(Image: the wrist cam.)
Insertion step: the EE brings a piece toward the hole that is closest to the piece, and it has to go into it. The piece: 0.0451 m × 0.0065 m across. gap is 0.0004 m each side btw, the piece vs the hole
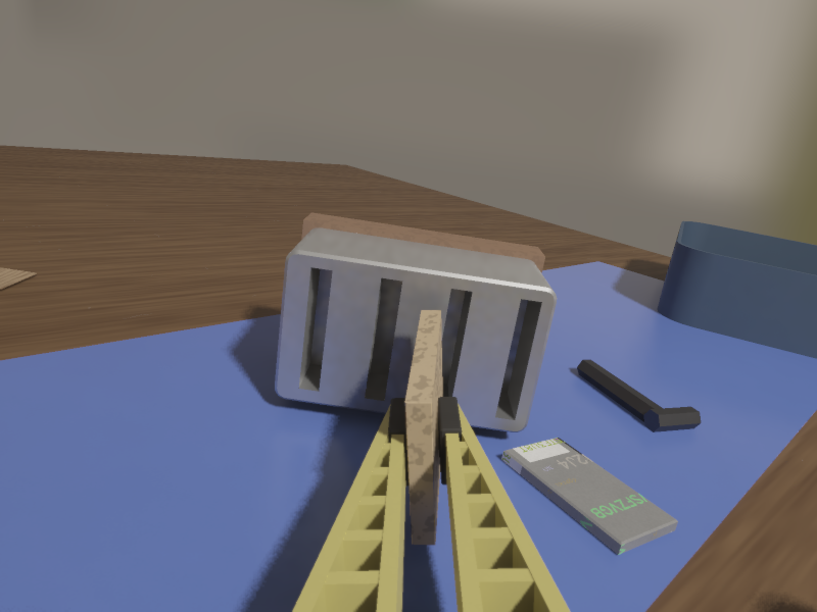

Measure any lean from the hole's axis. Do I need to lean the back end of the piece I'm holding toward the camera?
Yes.
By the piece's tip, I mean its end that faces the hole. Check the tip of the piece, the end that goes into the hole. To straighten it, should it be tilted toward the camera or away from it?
Away from it
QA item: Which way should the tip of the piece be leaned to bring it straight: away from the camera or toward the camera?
The tip should be leaned 4.9° away from the camera.
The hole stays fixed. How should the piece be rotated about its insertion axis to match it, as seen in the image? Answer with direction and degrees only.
clockwise 10.3 degrees
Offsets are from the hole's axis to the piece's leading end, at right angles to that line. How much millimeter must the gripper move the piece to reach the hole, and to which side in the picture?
6.5 mm to the right
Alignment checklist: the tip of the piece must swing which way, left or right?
left
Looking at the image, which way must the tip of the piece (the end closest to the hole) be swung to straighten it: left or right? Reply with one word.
left
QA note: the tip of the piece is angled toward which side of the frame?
Right
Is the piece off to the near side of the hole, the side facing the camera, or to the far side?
far
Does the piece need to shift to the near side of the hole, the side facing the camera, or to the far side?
near
